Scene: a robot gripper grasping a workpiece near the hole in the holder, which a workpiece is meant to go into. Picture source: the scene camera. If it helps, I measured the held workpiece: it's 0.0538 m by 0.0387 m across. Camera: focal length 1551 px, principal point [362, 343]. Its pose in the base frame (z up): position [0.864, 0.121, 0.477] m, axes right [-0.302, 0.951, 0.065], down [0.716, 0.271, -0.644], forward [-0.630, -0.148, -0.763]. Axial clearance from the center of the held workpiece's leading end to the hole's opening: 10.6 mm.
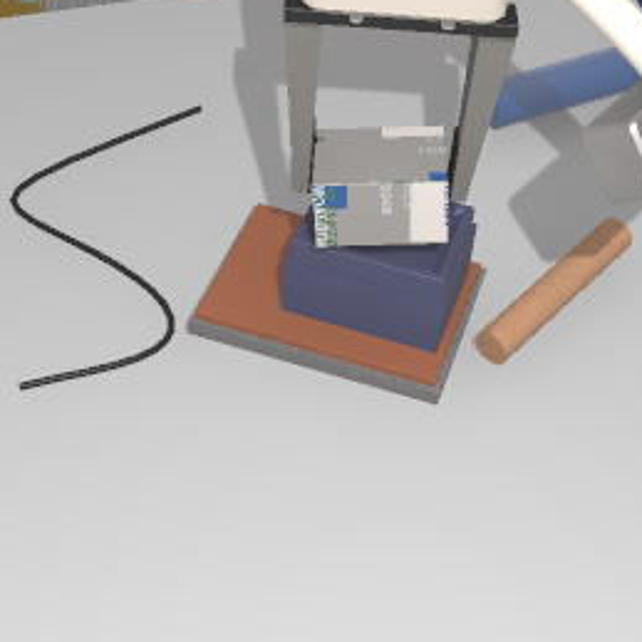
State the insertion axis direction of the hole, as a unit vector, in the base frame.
[0.09, 0.00, -1.00]
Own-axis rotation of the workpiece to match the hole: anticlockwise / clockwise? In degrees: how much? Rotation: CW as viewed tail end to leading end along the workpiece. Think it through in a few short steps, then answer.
Across its leading end, its midline runs from [318, 218] to [444, 214]
Matched to the hole, that would run from [321, 206] to [442, 226]
So it's rolled about 18° anticlockwise
=> Clockwise, 18°
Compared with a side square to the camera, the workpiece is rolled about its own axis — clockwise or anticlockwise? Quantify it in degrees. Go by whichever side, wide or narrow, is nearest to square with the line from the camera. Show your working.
Across its leading end, its midline runs from [318, 218] to [444, 214]
Square to the camera, that would run from [318, 218] to [444, 214]
So it's rolled about 0°
=> 0°
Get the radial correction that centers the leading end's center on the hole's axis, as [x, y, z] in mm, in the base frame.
[-8.9, 0.2, -0.8]
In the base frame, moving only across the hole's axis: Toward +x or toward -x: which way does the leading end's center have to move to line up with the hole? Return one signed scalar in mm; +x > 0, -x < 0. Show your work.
Move to the right ≈ 2.1 mm, along [-0.20, 0.98, -0.02]
Move away from the viewer ≈ 8.7 mm, along [-0.97, -0.21, -0.08]
x: 2.1 × -0.2 + 8.7 × -0.97 = -8.9 mm
=> -8.9
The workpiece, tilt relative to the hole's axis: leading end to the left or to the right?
Right
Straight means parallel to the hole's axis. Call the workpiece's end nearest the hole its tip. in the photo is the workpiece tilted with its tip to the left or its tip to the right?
right
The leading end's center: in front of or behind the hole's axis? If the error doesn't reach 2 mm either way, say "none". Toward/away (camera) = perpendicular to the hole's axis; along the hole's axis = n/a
In front
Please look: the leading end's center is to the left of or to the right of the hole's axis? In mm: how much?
Left, 2.1 mm
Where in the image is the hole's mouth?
[385, 222]
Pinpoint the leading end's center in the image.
[381, 216]
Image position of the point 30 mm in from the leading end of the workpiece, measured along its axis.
[379, 158]
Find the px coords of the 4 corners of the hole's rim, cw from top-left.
[338, 178], [459, 211], [435, 269], [308, 234]
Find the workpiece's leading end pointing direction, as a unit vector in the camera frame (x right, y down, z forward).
[0.03, 0.73, 0.68]
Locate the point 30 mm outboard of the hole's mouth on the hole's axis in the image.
[392, 167]
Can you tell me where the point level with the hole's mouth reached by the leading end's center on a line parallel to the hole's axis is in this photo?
[378, 235]
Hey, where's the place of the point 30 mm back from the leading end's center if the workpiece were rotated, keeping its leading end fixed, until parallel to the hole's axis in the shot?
[388, 160]
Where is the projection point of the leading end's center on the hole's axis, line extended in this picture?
[387, 203]
